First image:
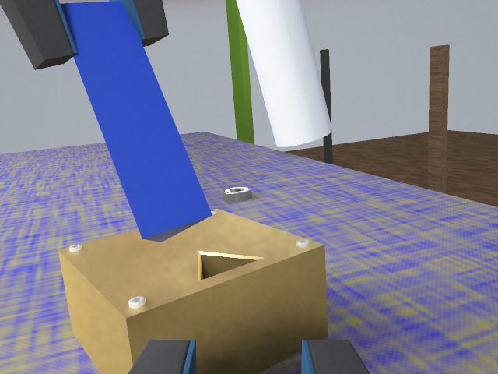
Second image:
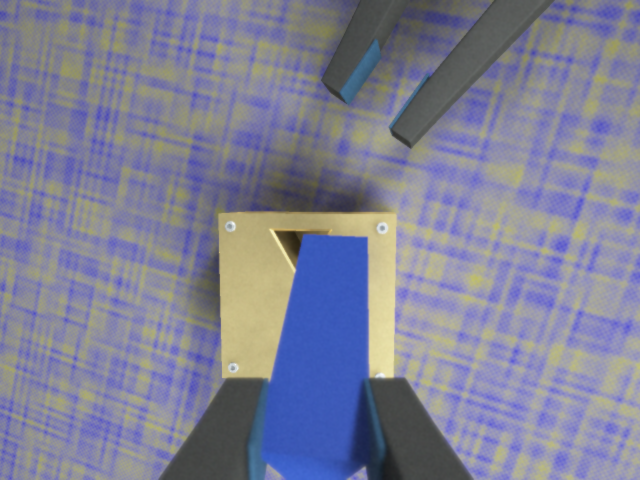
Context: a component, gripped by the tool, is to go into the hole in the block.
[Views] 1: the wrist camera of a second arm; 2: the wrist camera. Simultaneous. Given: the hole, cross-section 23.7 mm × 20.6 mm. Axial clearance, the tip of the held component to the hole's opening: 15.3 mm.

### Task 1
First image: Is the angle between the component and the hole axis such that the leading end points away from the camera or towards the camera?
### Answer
Towards
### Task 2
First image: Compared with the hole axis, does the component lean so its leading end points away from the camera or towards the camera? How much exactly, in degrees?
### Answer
Towards, 25.1 degrees
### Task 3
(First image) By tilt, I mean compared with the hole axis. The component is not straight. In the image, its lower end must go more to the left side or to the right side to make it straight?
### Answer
left
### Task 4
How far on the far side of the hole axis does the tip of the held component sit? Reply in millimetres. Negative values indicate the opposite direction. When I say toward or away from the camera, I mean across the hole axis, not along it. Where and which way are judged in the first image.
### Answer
-8
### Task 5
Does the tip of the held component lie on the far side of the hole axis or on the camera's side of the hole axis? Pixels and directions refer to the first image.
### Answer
Camera's side
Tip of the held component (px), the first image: [172, 232]
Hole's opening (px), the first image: [220, 262]
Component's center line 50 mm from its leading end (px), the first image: [117, 91]
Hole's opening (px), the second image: [300, 247]
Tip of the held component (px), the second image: [335, 250]
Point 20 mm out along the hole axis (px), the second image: [289, 253]
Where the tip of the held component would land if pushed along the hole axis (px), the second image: [340, 246]
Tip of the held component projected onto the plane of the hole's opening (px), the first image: [178, 278]
